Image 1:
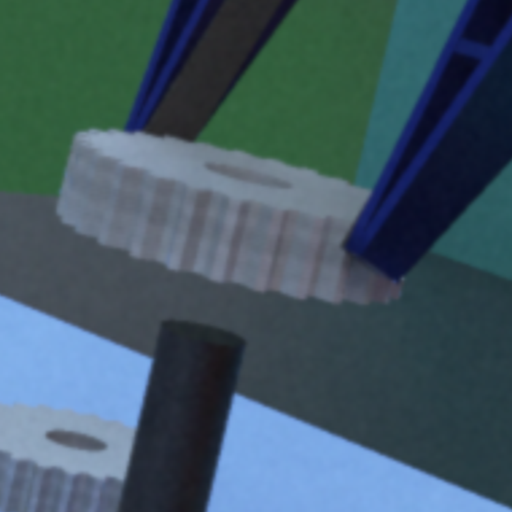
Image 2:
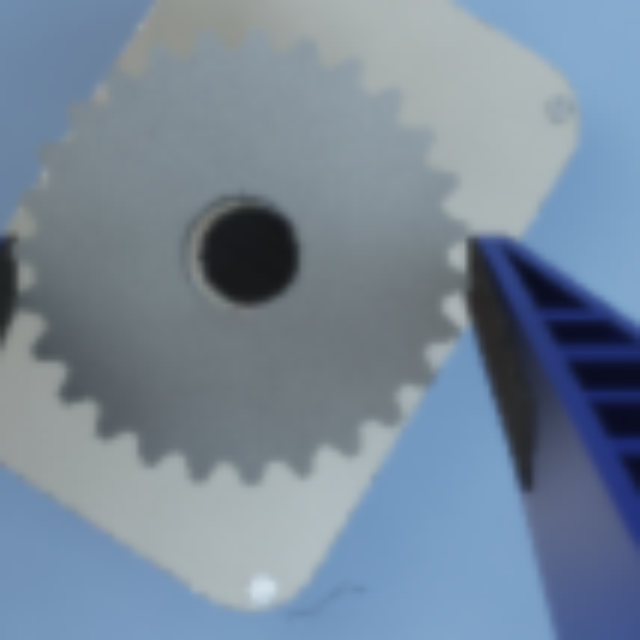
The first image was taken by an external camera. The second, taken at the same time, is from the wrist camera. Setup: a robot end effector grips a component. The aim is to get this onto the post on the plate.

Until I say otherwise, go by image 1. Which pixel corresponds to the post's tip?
(203, 332)
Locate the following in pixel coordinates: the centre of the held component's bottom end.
(229, 250)
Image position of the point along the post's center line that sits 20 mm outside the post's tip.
(237, 187)
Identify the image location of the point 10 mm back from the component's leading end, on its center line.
(247, 178)
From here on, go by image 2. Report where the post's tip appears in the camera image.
(249, 255)
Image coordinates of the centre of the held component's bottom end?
(243, 256)
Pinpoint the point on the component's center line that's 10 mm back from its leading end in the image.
(241, 253)
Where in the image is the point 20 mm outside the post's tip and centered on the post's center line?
(250, 249)
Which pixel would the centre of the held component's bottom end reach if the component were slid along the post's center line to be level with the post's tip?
(243, 259)
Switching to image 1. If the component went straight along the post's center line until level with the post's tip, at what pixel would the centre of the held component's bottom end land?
(209, 334)
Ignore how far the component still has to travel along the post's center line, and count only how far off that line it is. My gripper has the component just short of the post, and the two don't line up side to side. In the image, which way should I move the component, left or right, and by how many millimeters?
Left, 1 mm
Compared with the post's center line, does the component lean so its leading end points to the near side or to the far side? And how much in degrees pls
Far side, 0.9°
